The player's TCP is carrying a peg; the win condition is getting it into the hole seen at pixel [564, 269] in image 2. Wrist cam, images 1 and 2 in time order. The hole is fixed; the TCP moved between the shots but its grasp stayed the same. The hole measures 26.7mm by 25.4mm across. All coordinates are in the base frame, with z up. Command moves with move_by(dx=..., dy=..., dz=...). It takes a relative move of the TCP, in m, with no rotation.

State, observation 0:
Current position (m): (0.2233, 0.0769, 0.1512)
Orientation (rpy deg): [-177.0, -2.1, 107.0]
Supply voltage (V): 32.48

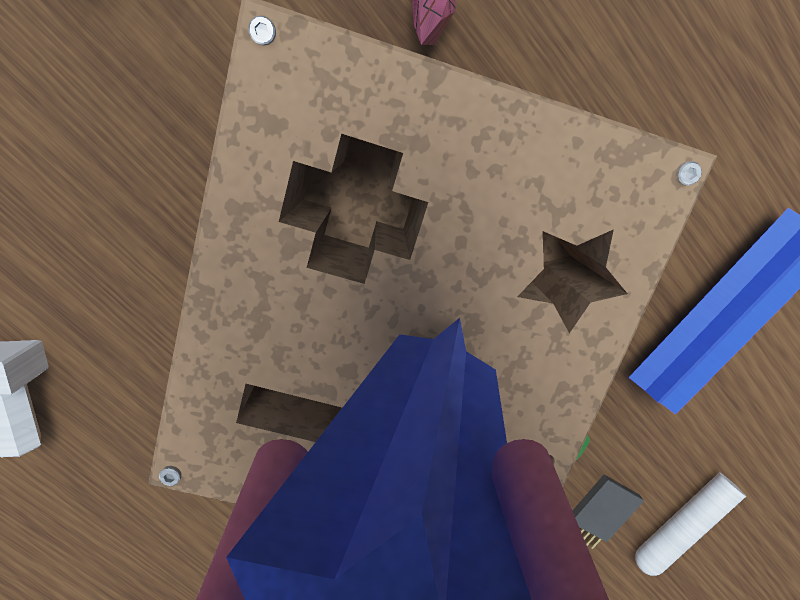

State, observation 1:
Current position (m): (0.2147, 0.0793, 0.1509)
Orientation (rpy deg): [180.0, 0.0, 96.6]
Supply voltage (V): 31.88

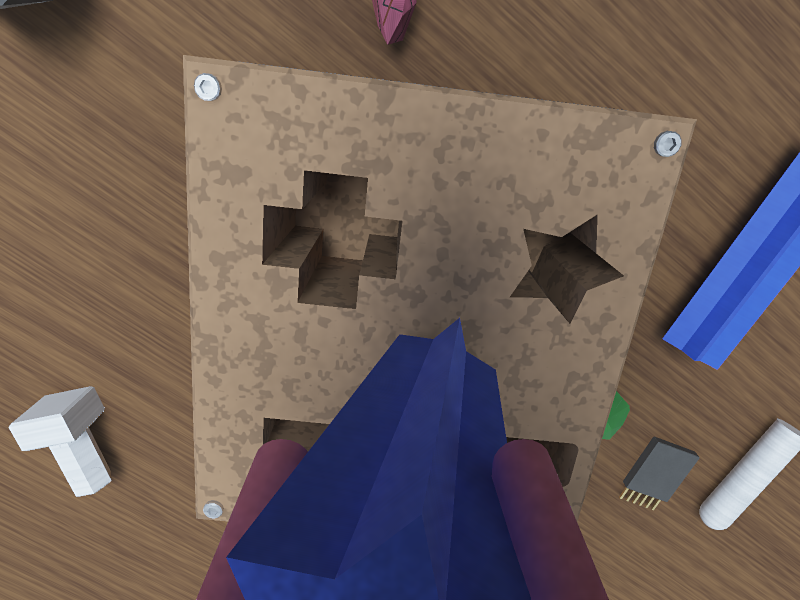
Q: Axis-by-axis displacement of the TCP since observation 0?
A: (-0.0086, 0.0024, -0.0003)
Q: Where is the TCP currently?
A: (0.2147, 0.0793, 0.1509)
